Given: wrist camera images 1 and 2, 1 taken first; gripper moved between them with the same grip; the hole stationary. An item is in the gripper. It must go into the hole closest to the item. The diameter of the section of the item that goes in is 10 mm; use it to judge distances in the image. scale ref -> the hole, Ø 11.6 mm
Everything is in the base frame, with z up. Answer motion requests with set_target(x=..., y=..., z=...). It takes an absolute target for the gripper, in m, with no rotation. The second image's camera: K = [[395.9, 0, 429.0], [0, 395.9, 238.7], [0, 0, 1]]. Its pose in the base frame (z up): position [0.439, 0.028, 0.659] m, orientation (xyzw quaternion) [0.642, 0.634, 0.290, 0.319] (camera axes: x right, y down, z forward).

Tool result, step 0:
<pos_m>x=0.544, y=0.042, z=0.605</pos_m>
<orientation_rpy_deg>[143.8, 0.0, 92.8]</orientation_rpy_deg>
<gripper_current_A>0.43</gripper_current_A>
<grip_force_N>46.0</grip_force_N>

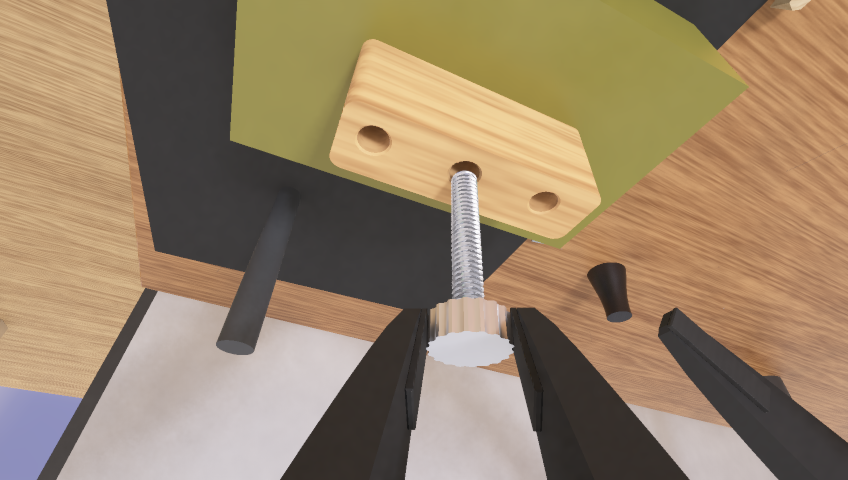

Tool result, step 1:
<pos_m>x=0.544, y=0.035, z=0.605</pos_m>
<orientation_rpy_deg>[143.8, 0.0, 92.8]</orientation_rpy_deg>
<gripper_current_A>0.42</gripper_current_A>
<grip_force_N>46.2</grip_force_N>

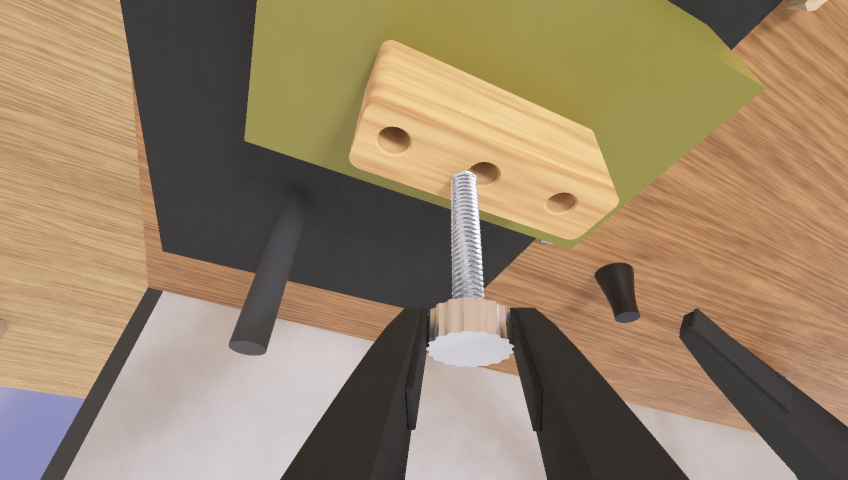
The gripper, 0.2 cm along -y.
set_target(x=0.544, y=0.033, z=0.605)
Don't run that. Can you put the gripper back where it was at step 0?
set_target(x=0.544, y=0.042, z=0.605)
